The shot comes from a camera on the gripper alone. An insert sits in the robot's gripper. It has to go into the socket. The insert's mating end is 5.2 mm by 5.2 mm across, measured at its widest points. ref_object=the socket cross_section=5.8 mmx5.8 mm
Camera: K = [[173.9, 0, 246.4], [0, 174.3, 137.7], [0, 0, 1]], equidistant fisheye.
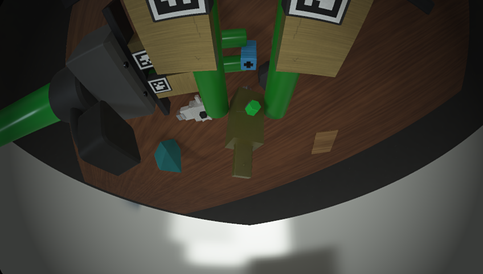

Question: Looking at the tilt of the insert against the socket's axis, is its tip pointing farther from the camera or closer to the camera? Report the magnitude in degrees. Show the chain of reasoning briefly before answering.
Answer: Tip at (247, 87)
50 mm back along its center line: (241, 172)
If it were straight, that would be at (245, 172)
The difference has a component of 0.0 px farther from the camera
At about 0.48 px/mm, that's 0.0 / 0.48 = 0.0 mm
Its tail end leans asin(0.0 / 50) = 0° that way
Answer: 0°

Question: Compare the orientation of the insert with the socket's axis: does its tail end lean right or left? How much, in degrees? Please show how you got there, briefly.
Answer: Tip at (247, 87)
50 mm back along its center line: (241, 172)
If it were straight, that would be at (245, 172)
The difference has a component of 3.5 px left
At about 2.15 px/mm, that's 3.5 / 2.15 = 1.6 mm
Its tail end leans asin(1.6 / 50) = 2° that way, so its tip points right
Answer: Left, 2°

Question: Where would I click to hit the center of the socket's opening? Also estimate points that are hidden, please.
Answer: (248, 64)

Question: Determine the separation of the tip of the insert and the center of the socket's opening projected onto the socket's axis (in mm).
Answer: 22.7 mm

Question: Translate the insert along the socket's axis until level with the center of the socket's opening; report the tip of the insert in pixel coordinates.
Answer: (247, 63)
